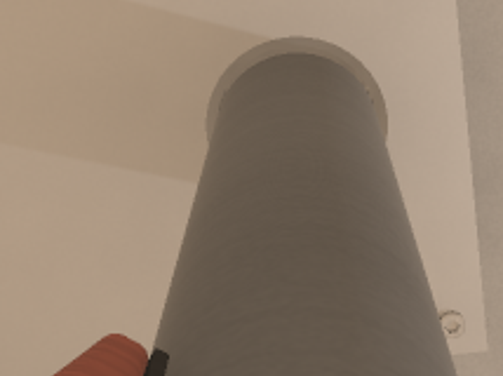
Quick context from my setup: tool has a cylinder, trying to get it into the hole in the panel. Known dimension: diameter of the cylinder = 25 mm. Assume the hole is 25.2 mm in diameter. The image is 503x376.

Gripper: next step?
It's lined up and straight, so push it straight in.
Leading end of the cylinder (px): [297, 132]
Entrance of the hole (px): [296, 126]
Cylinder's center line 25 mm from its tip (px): [297, 181]
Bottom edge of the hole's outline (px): [296, 202]
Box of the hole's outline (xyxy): [216, 47, 376, 202]
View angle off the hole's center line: 14 degrees
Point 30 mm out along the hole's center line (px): [297, 183]
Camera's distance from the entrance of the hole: 17.6 cm
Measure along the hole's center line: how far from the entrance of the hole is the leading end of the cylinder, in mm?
Can't tell exactly when looking along the axis: about 0 to 15 mm. A look from the side would help.
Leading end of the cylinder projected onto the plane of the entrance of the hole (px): [297, 126]
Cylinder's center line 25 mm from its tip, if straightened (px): [297, 181]
